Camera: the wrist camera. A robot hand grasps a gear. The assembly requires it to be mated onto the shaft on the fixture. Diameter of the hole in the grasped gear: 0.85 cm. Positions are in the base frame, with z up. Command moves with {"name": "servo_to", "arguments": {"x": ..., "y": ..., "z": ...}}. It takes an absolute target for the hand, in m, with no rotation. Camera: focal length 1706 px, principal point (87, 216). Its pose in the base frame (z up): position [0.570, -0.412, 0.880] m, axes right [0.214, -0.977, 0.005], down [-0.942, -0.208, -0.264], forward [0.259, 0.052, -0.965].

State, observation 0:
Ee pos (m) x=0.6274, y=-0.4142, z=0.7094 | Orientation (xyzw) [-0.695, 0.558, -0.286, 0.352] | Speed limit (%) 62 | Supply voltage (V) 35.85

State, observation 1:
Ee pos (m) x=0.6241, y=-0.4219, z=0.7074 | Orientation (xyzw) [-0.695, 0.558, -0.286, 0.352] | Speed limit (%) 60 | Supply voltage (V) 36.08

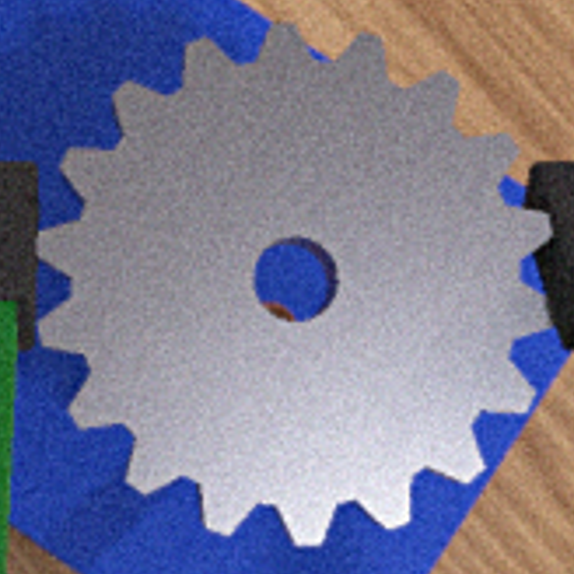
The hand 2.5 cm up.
{"name": "servo_to", "arguments": {"x": 0.6241, "y": -0.4219, "z": 0.7324}}
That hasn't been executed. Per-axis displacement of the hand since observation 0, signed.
x=-0.0033, y=-0.0077, z=-0.0020
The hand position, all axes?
x=0.6241, y=-0.4219, z=0.7074
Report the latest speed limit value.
60%
